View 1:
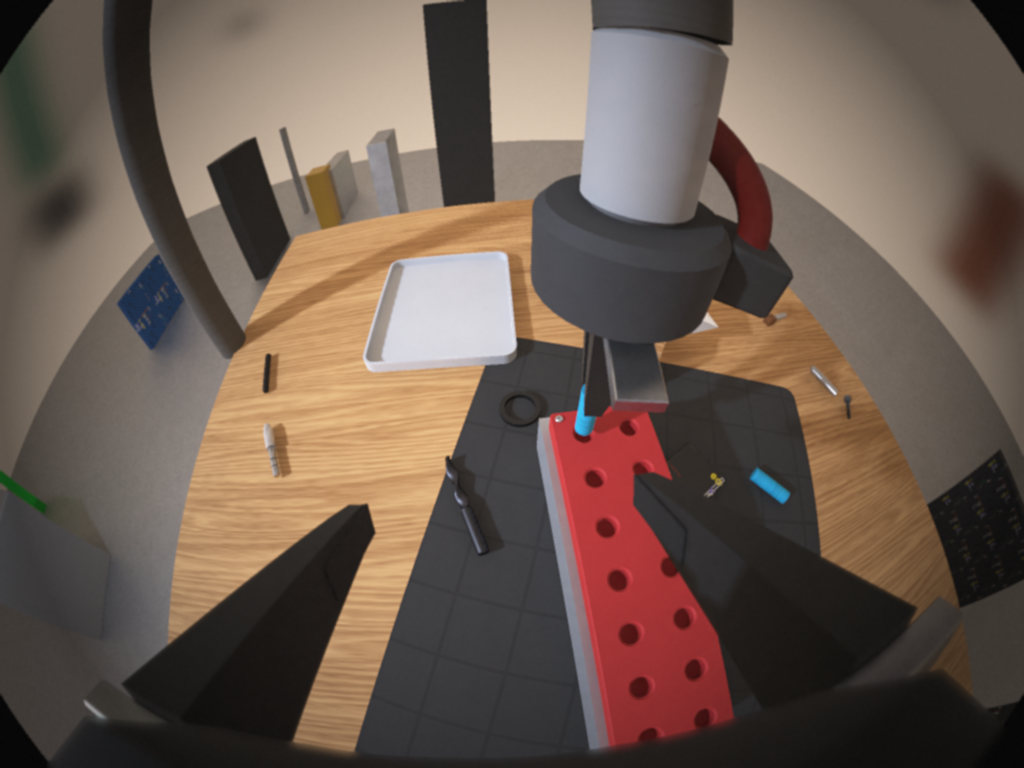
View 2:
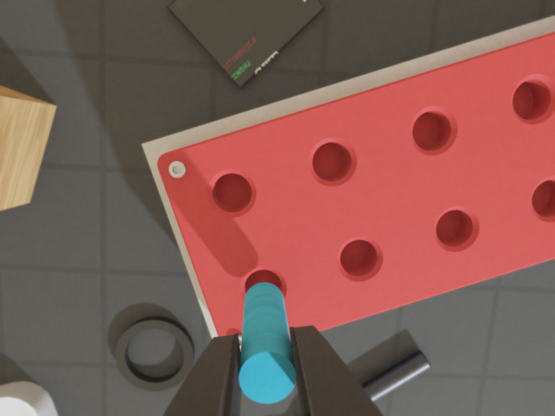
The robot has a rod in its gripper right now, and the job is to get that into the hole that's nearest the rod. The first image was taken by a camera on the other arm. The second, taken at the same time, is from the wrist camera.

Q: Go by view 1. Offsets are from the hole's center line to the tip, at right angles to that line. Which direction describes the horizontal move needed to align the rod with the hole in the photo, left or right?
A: Right
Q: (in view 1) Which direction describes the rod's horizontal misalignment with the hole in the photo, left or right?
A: Left
